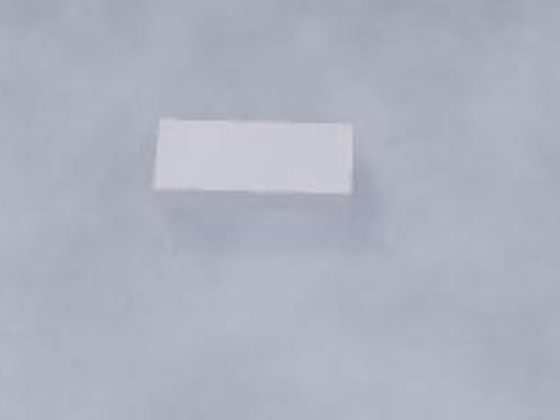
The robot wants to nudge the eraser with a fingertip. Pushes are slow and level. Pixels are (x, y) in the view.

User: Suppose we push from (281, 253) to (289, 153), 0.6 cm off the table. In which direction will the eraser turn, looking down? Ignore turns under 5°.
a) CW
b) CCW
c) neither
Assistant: b
